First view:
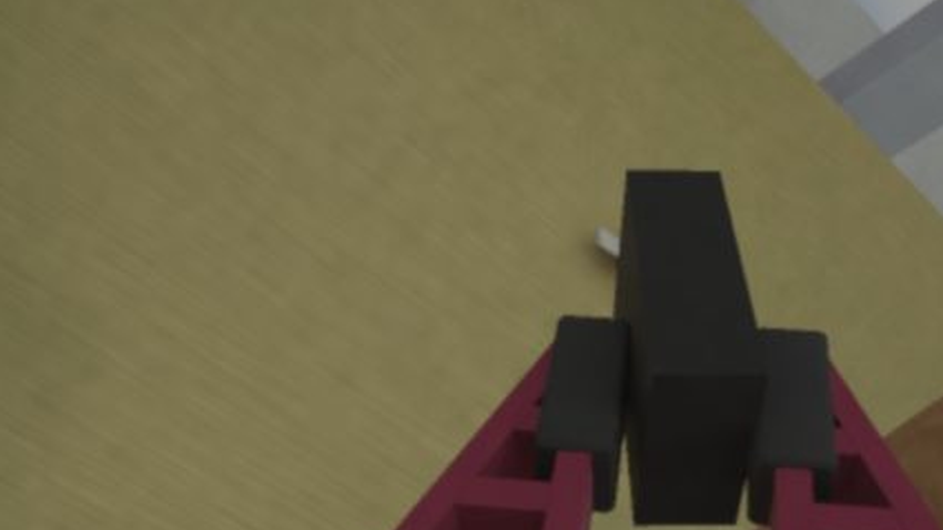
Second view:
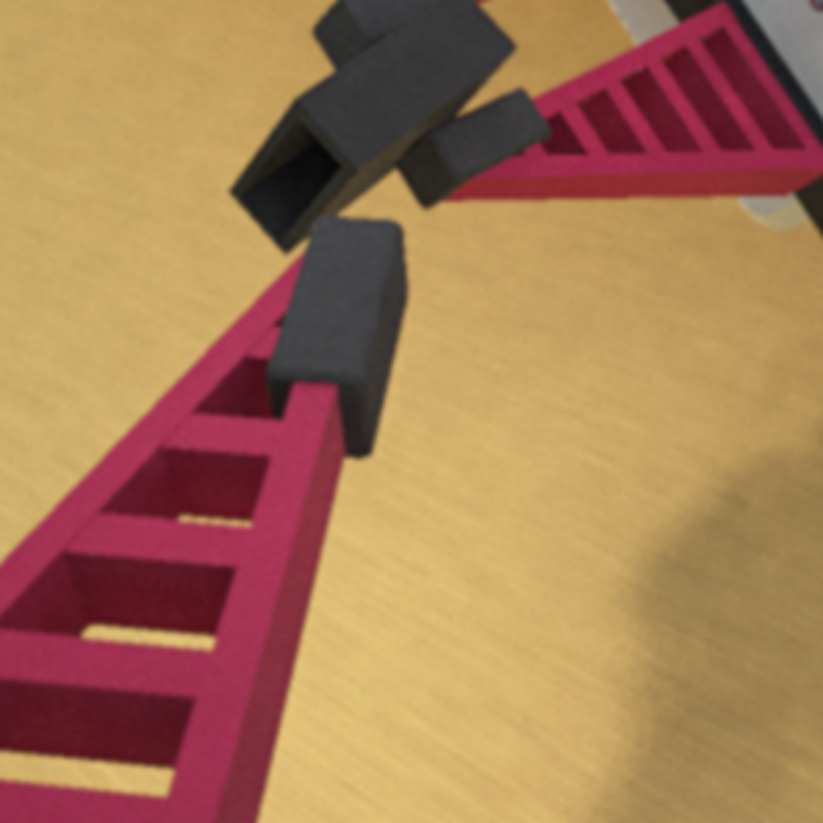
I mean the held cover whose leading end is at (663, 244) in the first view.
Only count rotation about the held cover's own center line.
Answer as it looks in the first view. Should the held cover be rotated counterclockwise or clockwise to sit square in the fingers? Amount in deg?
counterclockwise, 4.4 degrees

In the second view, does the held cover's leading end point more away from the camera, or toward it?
toward

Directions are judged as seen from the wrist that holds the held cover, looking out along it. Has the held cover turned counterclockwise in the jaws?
no

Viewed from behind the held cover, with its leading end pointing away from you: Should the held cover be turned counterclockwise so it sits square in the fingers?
yes

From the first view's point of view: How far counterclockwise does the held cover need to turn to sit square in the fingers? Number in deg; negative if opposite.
4.4
